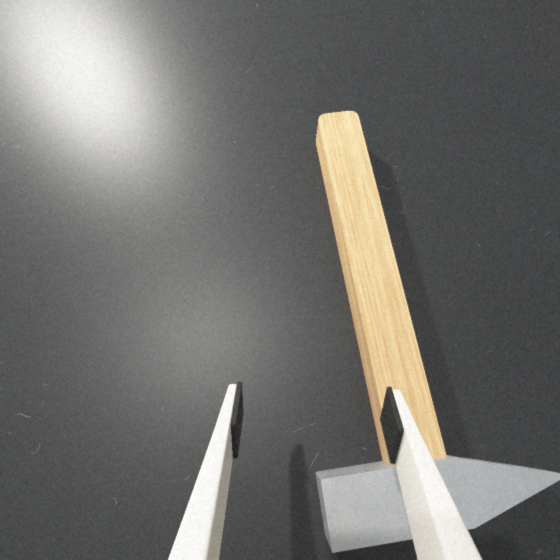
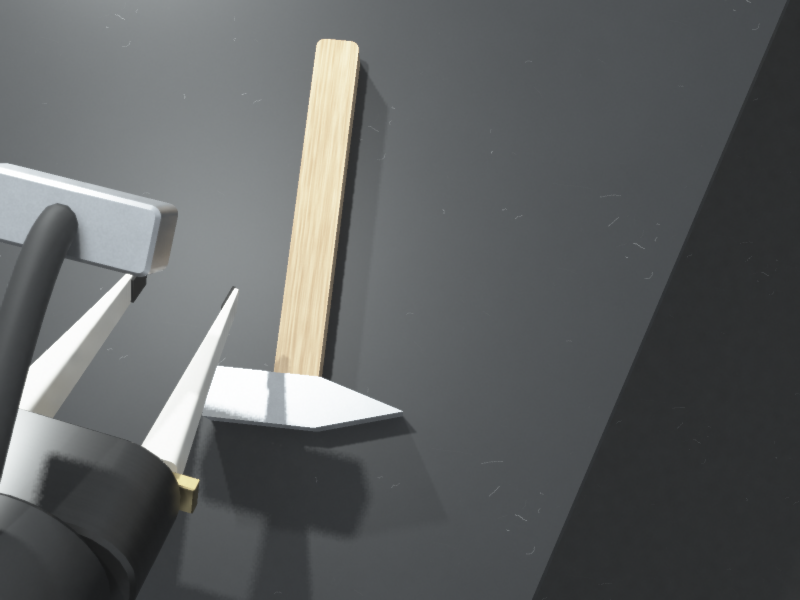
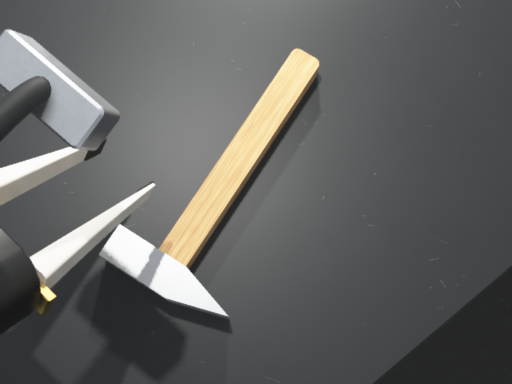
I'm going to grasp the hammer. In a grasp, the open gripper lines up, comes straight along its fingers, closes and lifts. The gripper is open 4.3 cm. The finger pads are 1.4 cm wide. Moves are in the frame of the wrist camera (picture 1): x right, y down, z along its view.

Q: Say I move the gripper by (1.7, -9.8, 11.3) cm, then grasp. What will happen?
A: A finger hits the hammer on the way in.

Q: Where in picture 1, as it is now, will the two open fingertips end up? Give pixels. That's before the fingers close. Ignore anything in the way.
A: (289, 174) and (362, 176)

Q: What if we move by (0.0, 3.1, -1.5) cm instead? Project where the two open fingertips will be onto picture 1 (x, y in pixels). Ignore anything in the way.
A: (237, 528) and (397, 534)

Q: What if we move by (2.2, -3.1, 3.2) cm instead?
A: (306, 293) and (417, 297)

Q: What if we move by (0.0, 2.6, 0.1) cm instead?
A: (243, 482) and (382, 487)

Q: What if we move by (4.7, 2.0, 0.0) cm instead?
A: (395, 463) and (536, 467)
